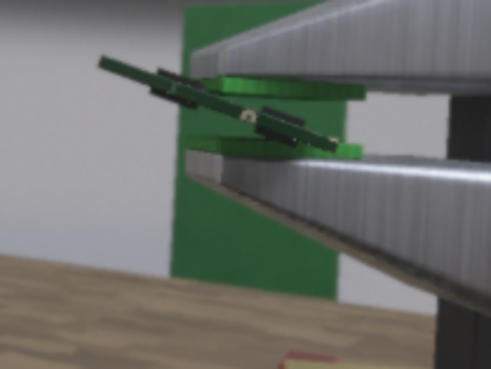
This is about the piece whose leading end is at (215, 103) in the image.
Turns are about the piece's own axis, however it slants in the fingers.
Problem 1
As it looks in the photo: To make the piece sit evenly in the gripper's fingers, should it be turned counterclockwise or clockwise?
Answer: counterclockwise
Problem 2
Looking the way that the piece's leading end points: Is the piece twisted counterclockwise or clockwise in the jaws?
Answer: counterclockwise
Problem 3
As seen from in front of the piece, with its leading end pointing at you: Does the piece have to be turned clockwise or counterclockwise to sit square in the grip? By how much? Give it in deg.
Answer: 17 deg counterclockwise
